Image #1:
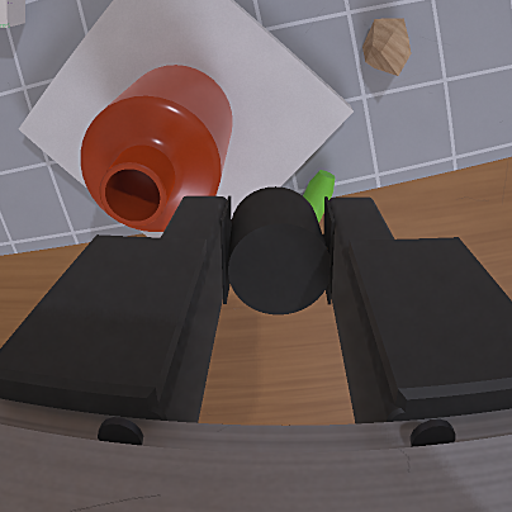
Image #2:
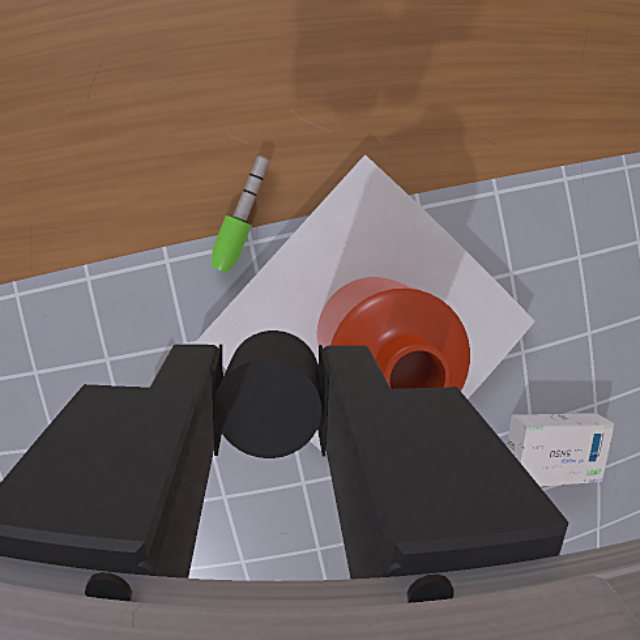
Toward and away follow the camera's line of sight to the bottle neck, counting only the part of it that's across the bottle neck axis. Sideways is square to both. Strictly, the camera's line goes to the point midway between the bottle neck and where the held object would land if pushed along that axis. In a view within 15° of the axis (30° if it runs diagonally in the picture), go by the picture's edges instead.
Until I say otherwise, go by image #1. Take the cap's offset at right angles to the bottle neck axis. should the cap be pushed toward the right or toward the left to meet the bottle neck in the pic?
toward the left
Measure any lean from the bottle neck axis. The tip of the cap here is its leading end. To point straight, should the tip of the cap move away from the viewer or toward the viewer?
toward
